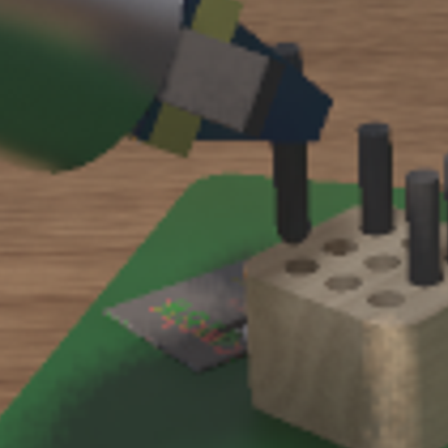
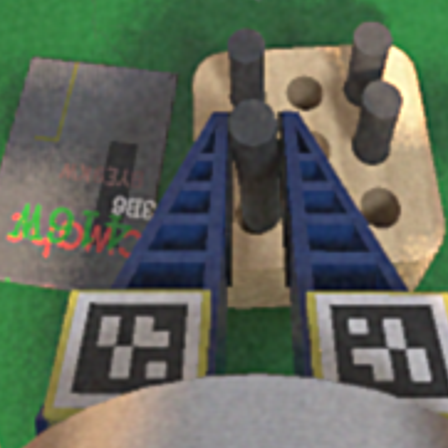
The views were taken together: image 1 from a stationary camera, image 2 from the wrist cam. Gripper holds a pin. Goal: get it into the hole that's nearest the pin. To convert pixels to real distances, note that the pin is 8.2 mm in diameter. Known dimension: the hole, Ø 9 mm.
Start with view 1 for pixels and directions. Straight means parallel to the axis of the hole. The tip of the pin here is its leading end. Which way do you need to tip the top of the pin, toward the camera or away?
toward
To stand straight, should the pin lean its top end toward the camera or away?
toward
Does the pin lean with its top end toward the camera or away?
away
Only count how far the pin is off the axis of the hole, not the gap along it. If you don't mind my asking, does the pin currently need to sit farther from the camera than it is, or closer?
farther
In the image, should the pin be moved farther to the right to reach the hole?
Yes
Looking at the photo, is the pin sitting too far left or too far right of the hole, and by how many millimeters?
Too far left, 1 mm
